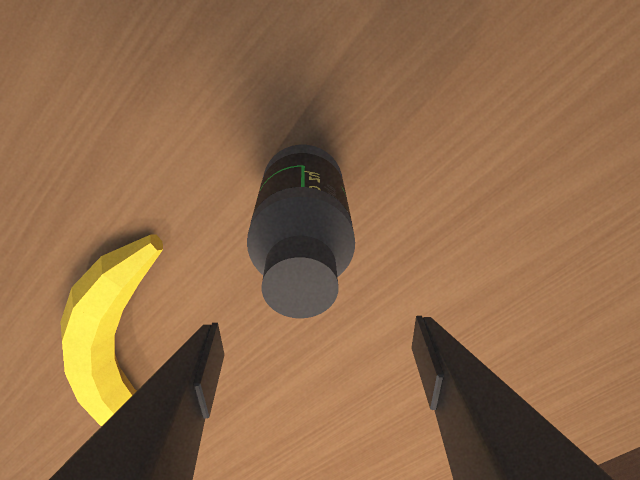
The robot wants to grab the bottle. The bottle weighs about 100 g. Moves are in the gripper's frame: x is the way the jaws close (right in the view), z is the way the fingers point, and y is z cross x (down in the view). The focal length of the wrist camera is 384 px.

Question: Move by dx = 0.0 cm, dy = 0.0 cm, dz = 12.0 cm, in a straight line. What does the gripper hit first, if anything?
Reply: The bottle

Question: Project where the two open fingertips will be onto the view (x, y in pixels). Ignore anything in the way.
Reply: (261, 188) and (365, 185)
